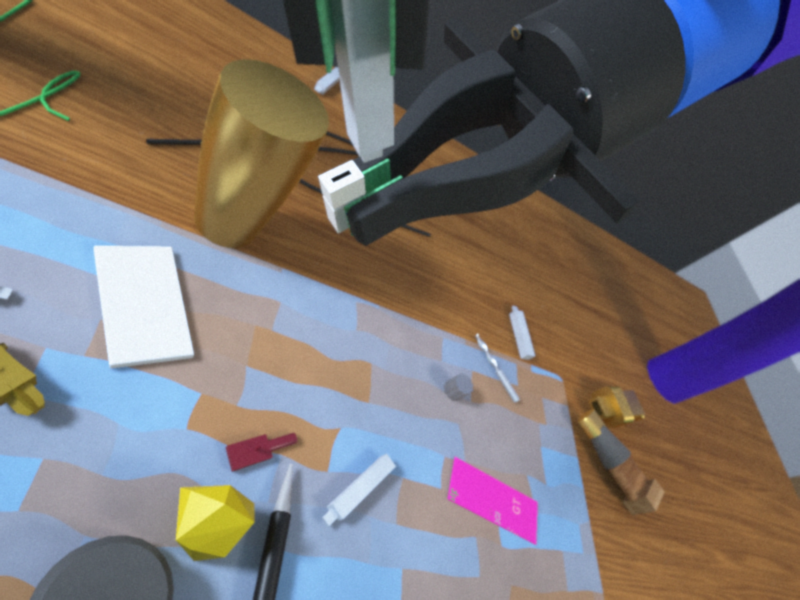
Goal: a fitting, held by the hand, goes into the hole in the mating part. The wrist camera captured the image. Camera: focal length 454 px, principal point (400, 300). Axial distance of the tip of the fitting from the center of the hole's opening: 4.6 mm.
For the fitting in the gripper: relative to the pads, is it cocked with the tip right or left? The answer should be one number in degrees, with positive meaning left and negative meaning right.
-0.9
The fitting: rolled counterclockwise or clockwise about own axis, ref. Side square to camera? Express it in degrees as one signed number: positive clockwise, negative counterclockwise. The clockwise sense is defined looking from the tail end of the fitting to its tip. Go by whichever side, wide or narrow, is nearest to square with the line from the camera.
-19.9
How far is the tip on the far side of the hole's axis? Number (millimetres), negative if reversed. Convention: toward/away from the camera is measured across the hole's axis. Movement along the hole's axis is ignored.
2.1
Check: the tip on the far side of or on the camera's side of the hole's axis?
Far side
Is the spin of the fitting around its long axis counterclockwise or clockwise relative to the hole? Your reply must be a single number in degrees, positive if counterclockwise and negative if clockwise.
-7.1
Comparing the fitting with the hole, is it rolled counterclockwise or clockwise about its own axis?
Clockwise
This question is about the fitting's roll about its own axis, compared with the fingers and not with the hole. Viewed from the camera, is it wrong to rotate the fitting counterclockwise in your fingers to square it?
Yes
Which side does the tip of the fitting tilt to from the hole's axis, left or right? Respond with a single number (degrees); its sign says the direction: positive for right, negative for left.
0.6
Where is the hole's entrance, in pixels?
(341, 176)
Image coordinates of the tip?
(372, 157)
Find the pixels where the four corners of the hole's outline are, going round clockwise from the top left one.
(330, 178), (349, 169), (352, 174), (333, 183)
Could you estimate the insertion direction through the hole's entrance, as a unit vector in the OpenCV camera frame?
[-0.01, 0.40, 0.92]
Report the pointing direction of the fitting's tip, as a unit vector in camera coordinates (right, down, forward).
[0.00, 0.40, 0.92]
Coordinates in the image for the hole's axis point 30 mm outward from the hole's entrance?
(328, 96)
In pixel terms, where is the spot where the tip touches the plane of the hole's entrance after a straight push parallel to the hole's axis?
(372, 167)
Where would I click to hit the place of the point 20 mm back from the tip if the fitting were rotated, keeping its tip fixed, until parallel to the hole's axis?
(368, 104)
